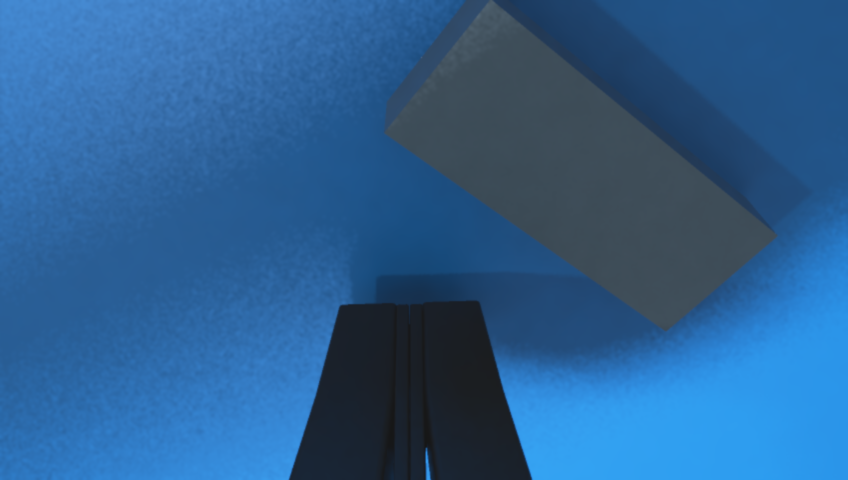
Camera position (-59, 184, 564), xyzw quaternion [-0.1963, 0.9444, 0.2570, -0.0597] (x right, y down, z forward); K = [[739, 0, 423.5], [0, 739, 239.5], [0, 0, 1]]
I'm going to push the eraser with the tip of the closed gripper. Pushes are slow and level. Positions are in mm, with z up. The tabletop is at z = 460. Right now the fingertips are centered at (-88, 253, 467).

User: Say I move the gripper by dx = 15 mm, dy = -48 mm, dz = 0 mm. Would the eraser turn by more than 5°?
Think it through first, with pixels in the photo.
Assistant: The push goes from (410, 332) to (450, 26).
In the photo, it goes mostly up.
The center of mass is at (581, 168).
The push's line passes left of the center of mass.
Pushing up, left of the center of mass, turns it clockwise.
Answer: Yes
